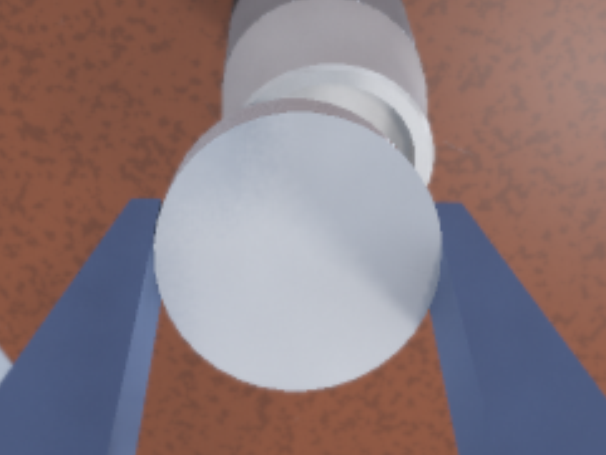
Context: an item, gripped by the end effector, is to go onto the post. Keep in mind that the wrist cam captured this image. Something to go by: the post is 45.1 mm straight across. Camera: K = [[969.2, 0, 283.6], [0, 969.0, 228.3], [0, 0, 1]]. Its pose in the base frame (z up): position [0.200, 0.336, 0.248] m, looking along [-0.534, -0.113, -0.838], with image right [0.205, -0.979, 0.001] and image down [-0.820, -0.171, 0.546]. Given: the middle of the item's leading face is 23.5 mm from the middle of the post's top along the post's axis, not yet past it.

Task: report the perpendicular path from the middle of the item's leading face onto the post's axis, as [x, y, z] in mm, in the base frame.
[2.5, -7.5, 0.0]
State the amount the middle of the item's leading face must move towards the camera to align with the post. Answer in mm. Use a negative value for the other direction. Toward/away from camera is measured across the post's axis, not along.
0.5
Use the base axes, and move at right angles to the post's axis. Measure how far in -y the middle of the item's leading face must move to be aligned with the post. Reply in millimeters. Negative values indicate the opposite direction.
7.5
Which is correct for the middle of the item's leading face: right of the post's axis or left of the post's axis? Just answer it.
Left
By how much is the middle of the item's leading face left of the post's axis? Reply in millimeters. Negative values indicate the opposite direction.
7.8
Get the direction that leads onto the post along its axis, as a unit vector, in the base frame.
[0.00, 0.00, -1.00]
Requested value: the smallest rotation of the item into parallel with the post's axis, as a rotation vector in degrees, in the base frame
[2, -19, 0]
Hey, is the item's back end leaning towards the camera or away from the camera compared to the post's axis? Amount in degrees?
19° towards
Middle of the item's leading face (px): (293, 226)
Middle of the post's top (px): (328, 163)
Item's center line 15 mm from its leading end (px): (296, 245)
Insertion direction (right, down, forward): [0.00, -0.55, 0.84]
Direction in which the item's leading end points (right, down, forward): [-0.03, -0.24, 0.97]
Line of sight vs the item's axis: 14°
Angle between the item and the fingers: 19°
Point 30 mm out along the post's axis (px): (335, 241)
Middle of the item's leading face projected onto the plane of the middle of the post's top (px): (292, 166)
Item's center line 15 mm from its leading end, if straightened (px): (294, 271)
